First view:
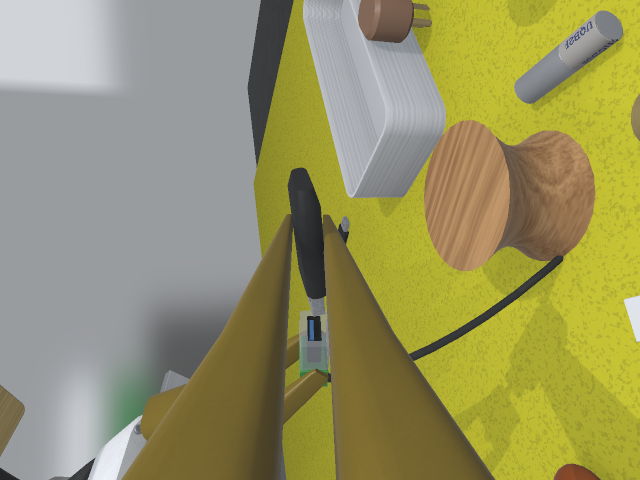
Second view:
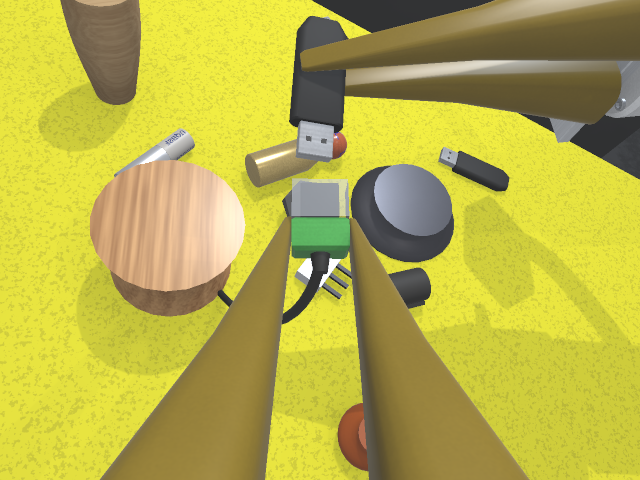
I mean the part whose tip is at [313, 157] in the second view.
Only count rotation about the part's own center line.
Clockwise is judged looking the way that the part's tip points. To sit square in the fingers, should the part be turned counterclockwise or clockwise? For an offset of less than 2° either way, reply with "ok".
clockwise

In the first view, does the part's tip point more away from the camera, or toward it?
away
